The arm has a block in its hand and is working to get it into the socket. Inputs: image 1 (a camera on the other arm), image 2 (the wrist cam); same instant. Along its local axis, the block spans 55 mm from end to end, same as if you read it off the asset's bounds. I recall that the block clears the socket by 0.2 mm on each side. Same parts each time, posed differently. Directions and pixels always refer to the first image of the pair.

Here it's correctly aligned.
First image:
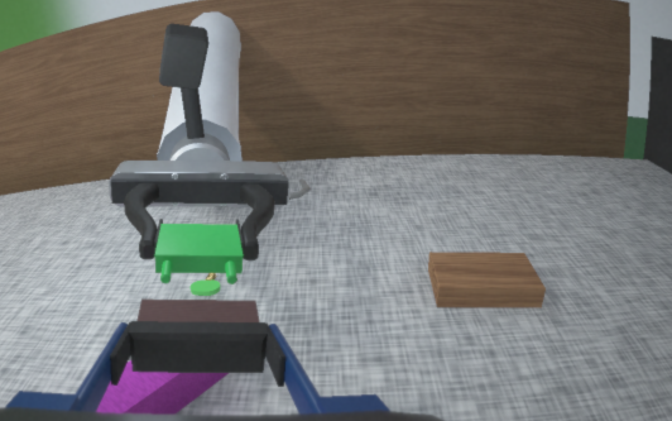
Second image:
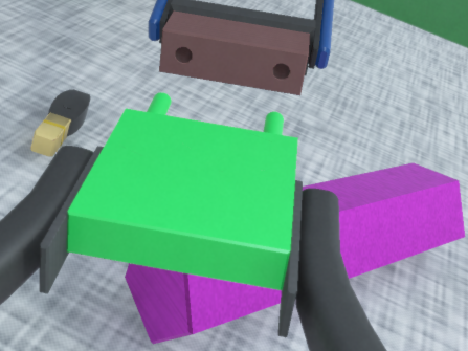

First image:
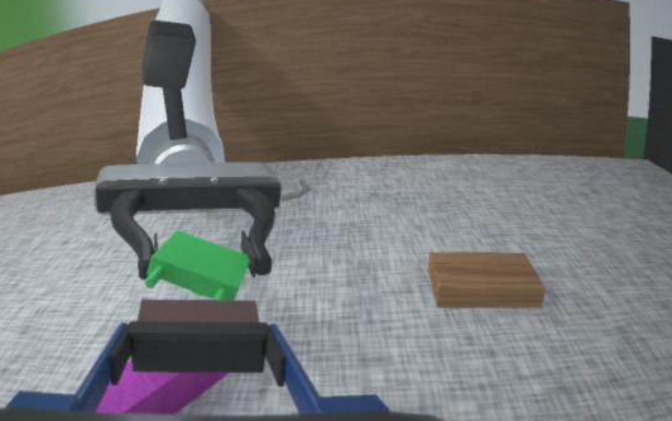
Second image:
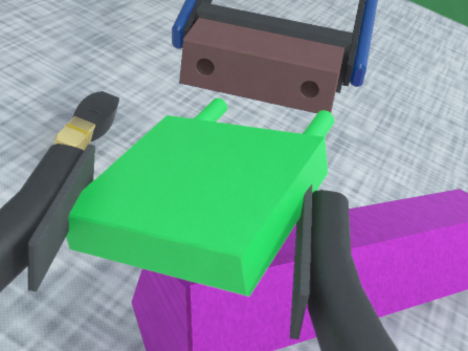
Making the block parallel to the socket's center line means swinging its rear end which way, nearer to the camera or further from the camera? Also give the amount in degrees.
nearer, 4°

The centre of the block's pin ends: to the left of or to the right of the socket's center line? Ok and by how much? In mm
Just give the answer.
left, 7 mm

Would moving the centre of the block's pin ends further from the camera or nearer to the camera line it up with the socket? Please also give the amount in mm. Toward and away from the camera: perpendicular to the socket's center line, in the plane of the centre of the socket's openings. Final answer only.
nearer, 1 mm
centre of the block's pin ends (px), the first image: (182, 295)

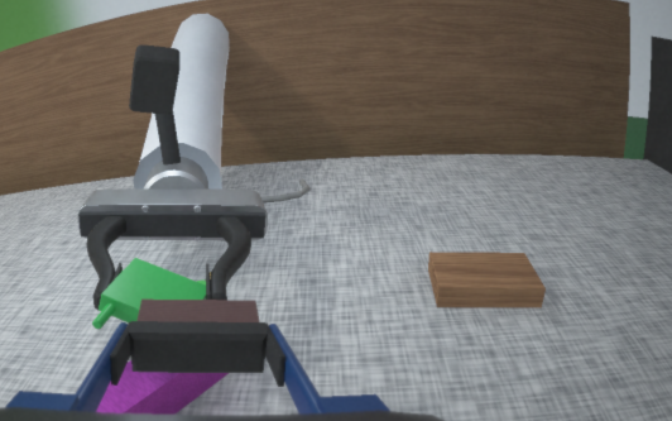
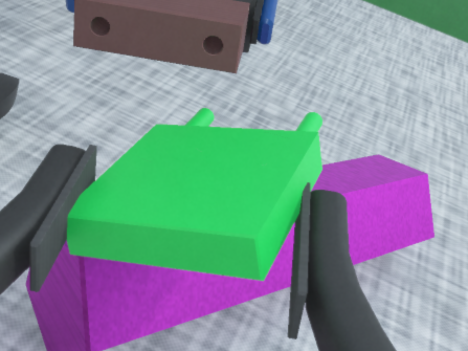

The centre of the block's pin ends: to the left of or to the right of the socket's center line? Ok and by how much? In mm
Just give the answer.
left, 26 mm

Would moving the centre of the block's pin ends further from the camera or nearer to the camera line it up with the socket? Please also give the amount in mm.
nearer, 19 mm
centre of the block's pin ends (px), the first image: (127, 338)

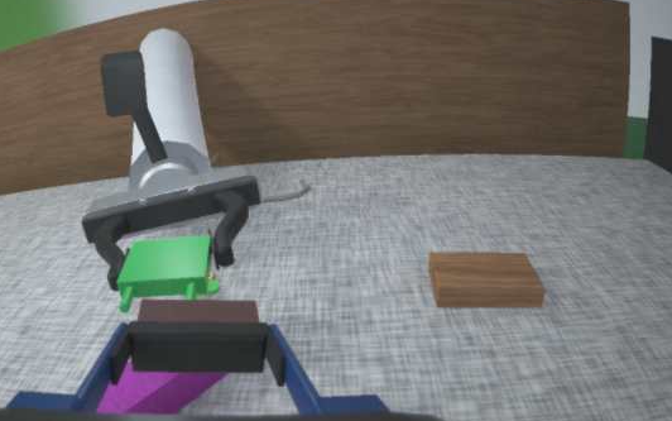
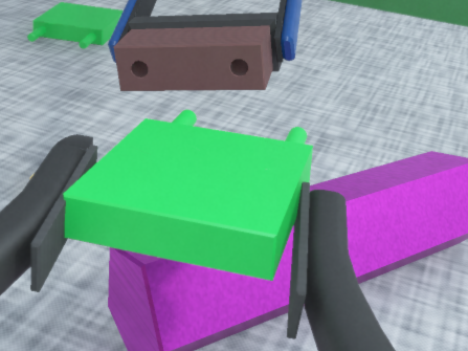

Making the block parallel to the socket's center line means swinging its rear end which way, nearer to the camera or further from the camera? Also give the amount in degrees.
further, 5°

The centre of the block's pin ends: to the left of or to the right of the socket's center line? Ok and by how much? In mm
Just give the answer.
left, 17 mm

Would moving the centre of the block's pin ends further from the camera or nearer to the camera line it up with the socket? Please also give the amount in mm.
nearer, 10 mm
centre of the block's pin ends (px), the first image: (156, 307)
